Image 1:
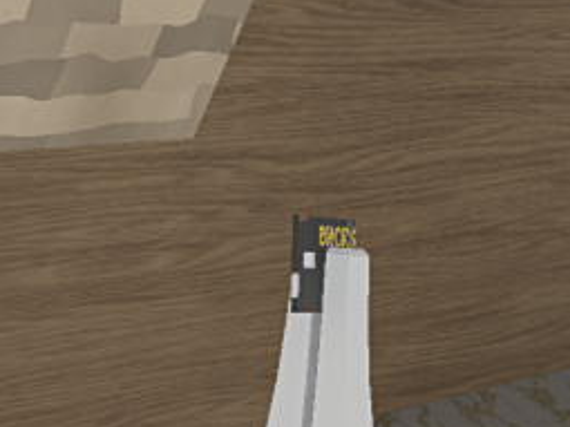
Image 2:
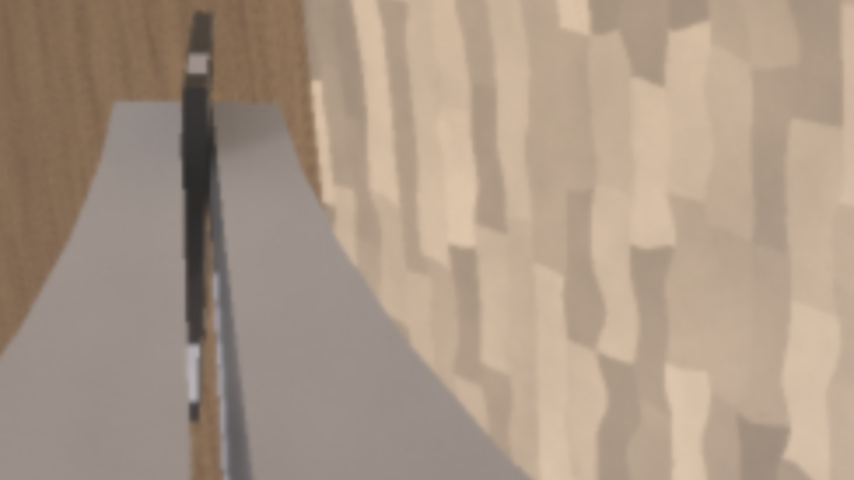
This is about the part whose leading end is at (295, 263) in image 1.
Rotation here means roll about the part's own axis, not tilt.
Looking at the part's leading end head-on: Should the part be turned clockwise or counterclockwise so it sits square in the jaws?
clockwise
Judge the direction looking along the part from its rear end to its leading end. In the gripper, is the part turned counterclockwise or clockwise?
clockwise
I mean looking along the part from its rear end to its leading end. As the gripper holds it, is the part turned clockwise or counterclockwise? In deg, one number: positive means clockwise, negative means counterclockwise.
3
